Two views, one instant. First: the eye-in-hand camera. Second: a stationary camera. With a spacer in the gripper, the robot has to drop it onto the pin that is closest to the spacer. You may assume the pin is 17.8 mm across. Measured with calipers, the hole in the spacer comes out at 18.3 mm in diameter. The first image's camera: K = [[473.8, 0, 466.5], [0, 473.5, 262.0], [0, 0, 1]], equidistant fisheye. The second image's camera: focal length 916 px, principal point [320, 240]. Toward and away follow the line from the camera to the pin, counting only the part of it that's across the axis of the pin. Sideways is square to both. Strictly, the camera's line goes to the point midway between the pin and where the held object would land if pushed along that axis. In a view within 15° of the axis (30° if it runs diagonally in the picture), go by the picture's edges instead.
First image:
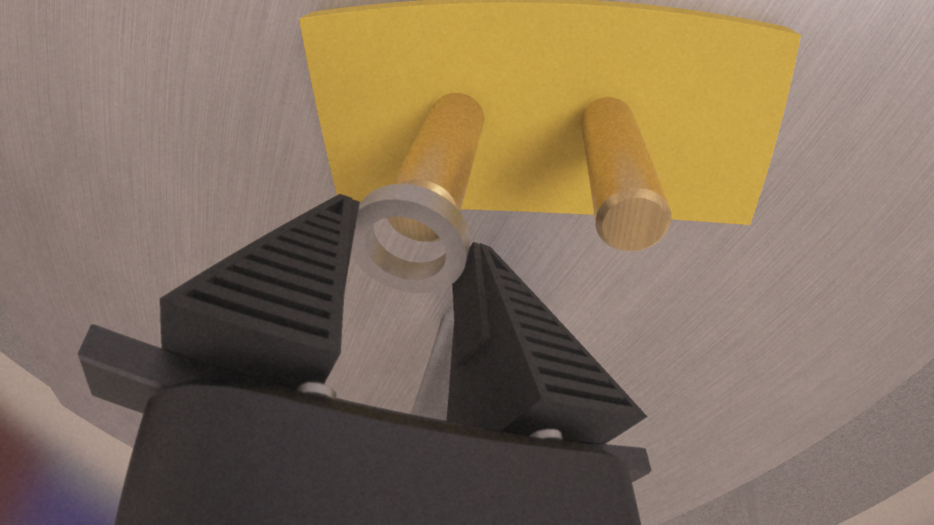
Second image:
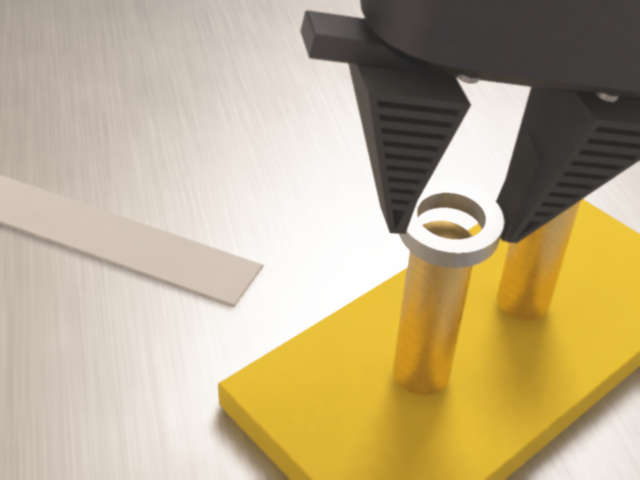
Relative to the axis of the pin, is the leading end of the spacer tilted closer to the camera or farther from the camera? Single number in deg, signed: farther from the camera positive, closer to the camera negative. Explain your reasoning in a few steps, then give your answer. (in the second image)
Leading end at [448, 231]
10 mm back along its center line: [453, 204]
If it were straight, that would be at [453, 202]
The difference has a component of 1.0 px closer to the camera
At about 2.45 px/mm, that's 1.0 / 2.45 = 0.4 mm
Its rear end leans asin(0.4 / 10) = 2° that way, so its leading end points farther from the camera
Answer: 2
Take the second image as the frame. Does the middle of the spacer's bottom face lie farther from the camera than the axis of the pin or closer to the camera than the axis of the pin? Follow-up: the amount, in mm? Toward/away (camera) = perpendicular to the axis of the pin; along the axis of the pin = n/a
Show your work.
The second image: leading end at [448, 231], pin at [444, 237]
The first image: leading end at [411, 232], pin at [419, 215]
Let g be the gap along the axis, d the offset away from the second image's camera, and s the offset to the right in the second image
s ≈ 0.8 mm
In the second image it looks 1.7 mm out along the axis: 0.75 g + 0.66 d = 1.7
In the first image it looks 4.2 mm out along the axis: 0.61 g - 0.68 d + 0.39 s = 4.2
Solving: g = 4.1 mm, d = -2.1 mm
Answer: 2.1 mm closer
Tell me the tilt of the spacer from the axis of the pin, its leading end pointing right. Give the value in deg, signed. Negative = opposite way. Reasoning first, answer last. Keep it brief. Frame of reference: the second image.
Leading end at [448, 231]
10 mm back along its center line: [453, 204]
If it were straight, that would be at [453, 202]
The difference has a component of 0.5 px right
At about 3.92 px/mm, that's 0.5 / 3.92 = 0.1 mm
Its rear end leans asin(0.1 / 10) = 1° that way, so its leading end points left
Answer: -1
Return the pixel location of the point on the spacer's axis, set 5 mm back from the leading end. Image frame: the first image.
[406, 247]
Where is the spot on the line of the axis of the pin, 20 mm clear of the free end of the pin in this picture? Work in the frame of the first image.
[398, 273]
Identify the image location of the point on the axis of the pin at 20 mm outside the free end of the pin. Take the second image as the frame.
[454, 179]
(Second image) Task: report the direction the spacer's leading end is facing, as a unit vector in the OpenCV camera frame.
[-0.04, 0.71, 0.70]
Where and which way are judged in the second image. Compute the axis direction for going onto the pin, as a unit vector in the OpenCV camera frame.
[-0.03, 0.74, 0.67]
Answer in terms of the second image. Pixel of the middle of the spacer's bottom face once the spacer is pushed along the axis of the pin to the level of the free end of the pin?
[446, 243]
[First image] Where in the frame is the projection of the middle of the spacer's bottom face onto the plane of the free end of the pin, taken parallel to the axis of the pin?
[415, 222]
